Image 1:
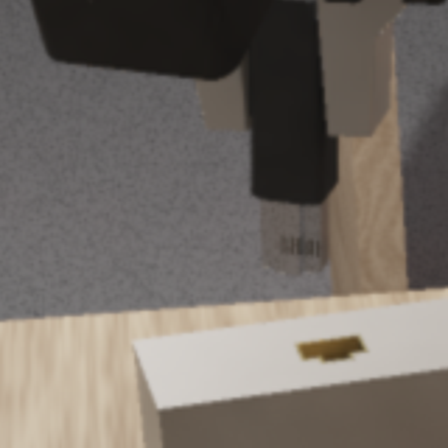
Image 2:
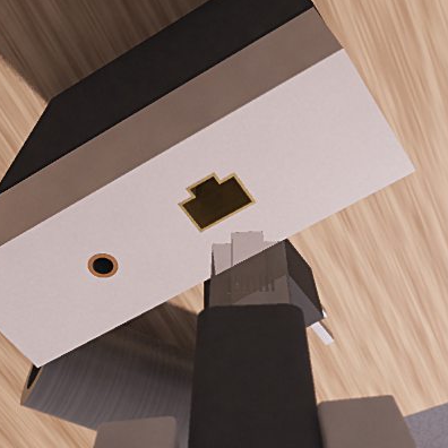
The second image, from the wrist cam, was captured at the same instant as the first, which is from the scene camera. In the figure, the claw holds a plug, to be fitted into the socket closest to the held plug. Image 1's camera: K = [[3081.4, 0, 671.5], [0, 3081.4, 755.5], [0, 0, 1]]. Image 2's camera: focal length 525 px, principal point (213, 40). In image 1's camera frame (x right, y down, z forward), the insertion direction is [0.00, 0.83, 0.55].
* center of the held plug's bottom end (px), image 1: (295, 264)
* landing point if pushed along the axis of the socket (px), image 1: (302, 352)
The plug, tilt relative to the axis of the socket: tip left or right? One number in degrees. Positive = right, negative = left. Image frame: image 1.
-4
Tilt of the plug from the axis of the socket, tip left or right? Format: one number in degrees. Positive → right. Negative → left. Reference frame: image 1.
-4
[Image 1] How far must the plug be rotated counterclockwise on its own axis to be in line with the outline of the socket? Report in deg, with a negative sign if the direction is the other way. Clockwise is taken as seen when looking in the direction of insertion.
27
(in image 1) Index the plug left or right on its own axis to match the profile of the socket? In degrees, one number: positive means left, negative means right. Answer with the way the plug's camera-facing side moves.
-27
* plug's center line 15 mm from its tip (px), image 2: (252, 339)
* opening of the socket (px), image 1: (331, 347)
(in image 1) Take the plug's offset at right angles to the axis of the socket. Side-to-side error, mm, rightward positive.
-6 mm
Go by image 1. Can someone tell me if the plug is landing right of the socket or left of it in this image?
It's landing left of it.
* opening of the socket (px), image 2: (217, 203)
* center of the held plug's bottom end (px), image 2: (249, 257)
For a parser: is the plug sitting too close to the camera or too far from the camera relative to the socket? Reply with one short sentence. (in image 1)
It is too close to the camera.
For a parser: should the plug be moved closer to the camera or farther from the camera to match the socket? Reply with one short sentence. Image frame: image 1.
It should be moved farther from the camera.
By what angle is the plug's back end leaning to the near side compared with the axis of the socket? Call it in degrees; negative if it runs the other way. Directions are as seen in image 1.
-1
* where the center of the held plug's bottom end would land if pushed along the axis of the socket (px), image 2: (241, 188)
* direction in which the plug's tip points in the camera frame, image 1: [-0.06, 0.84, 0.53]
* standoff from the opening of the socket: 19 mm
